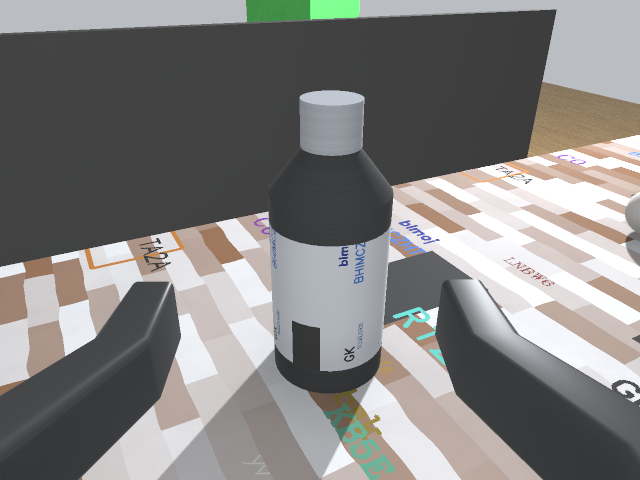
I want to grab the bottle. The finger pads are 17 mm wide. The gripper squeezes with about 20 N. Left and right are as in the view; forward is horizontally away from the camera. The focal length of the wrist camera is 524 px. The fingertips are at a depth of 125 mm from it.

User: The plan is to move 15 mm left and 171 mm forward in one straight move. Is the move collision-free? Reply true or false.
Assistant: false

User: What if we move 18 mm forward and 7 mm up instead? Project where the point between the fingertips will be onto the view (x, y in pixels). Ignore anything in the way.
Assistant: (309, 248)

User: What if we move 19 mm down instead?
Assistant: (309, 371)

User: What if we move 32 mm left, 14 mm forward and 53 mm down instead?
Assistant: (206, 422)

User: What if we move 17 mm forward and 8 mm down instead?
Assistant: (310, 296)

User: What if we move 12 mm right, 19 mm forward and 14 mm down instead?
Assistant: (353, 312)

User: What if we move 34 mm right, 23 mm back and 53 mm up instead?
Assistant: (528, 113)

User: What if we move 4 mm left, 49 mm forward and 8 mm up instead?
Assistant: (299, 197)

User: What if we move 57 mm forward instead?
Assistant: (311, 210)
